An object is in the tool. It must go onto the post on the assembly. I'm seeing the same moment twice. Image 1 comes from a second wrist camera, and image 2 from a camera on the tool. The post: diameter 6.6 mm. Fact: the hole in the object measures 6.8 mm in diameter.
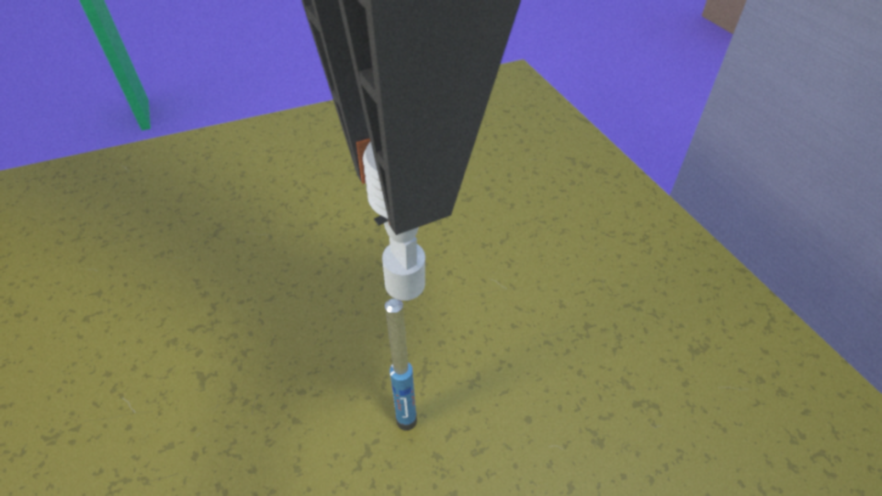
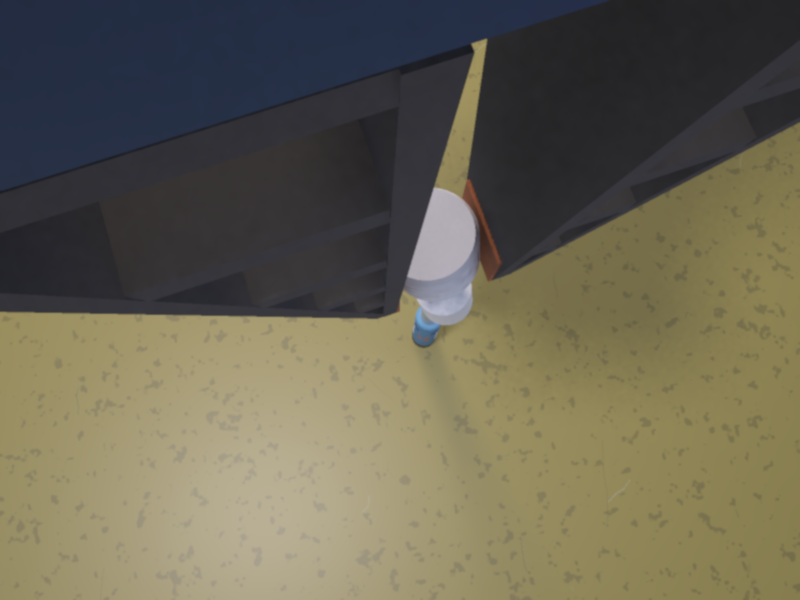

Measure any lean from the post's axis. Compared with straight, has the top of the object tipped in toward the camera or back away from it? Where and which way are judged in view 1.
It has tipped 7 degrees in toward the camera.
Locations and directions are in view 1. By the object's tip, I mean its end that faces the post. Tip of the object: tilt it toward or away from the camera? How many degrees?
Toward, 7°
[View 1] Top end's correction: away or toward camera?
away
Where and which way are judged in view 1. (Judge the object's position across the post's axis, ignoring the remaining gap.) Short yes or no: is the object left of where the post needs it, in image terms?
No
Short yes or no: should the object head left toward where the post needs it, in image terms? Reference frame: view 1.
Yes
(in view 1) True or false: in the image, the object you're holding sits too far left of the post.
False
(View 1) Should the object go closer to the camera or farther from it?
Closer
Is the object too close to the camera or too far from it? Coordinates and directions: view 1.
Too far
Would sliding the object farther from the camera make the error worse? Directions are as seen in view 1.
Yes
